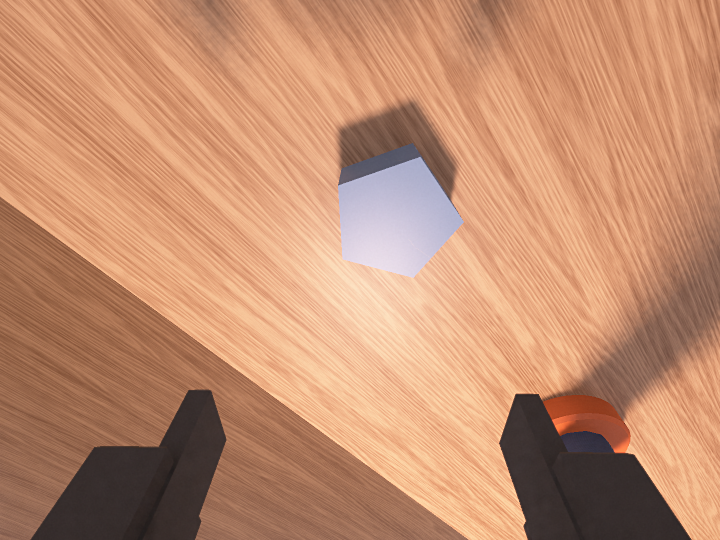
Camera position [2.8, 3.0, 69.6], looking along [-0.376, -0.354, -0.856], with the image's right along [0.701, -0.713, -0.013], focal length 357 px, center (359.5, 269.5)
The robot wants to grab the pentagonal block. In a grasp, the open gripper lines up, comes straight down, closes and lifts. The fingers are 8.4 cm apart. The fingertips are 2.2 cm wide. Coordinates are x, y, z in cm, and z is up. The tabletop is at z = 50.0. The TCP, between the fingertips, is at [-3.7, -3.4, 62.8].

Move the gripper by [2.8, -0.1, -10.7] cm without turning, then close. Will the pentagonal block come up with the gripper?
Yes.
